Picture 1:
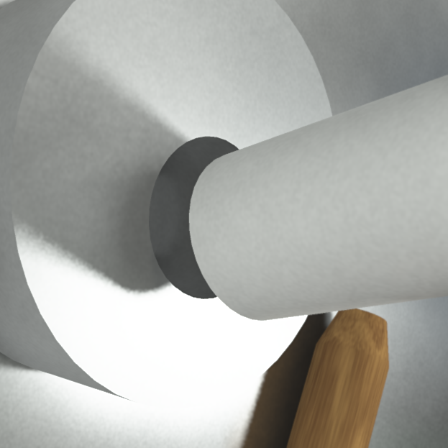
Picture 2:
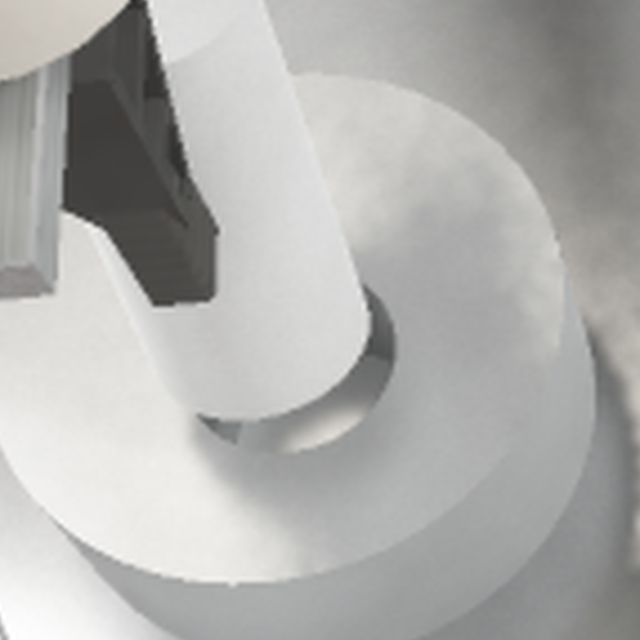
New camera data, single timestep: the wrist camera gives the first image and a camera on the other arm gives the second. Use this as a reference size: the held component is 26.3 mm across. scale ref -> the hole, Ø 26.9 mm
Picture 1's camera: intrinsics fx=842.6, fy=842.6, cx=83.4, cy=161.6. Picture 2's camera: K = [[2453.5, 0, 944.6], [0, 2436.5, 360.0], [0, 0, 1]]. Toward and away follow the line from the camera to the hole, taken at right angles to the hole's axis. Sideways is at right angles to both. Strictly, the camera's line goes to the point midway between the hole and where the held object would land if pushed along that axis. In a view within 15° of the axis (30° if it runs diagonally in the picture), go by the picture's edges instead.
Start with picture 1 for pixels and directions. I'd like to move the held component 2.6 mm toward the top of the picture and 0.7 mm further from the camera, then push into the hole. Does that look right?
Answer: No. Tilt the held component's back end 13.6° toward the bottom of the picture, pivoting on its tip. Then make that move, and push it straight in.
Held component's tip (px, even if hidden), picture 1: (247, 236)
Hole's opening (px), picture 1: (209, 217)
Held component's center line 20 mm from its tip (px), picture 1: (354, 210)
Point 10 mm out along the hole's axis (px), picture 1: (256, 220)
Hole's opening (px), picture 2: (289, 356)
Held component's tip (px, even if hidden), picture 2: (263, 342)
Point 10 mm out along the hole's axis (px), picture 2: (269, 319)
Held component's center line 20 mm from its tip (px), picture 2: (219, 230)
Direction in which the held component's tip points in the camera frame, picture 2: [0.04, 0.65, 0.76]
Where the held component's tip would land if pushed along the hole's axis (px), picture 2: (282, 375)
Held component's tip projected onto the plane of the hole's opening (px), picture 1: (206, 233)
